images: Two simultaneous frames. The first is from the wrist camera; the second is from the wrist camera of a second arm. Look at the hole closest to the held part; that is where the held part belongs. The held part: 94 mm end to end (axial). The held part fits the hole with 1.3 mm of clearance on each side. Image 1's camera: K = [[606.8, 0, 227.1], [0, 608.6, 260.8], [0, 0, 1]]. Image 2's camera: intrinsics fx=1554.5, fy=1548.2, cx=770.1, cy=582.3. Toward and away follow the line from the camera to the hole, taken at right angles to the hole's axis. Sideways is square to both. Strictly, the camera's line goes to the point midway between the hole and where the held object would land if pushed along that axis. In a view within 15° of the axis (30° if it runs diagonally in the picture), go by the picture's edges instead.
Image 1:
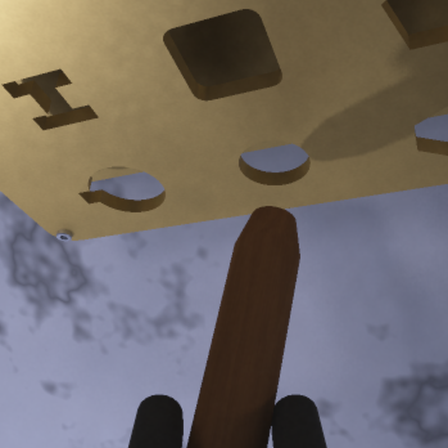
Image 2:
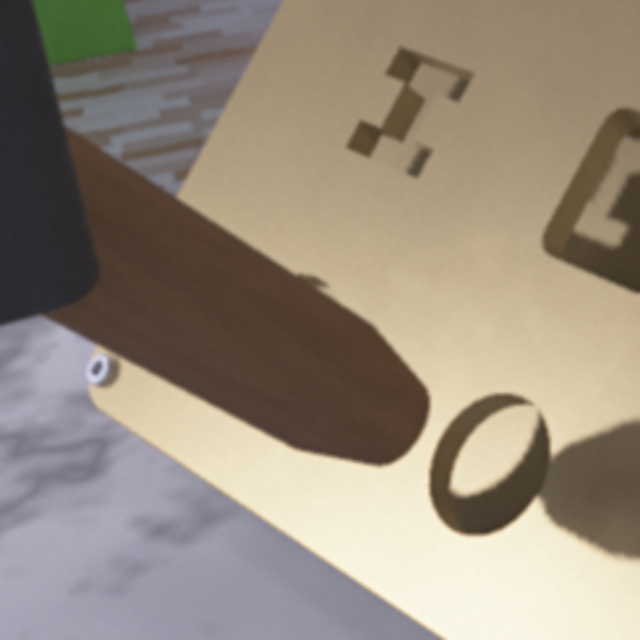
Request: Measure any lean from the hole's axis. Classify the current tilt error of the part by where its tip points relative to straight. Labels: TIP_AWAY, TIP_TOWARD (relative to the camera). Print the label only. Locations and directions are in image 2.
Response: TIP_TOWARD
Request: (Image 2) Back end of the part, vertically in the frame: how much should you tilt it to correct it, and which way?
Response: 3°, down
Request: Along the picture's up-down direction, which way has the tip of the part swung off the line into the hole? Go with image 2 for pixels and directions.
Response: Downward
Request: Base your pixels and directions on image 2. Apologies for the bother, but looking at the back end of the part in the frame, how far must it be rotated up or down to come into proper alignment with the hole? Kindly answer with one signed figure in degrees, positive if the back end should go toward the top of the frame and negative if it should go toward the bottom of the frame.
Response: -3°
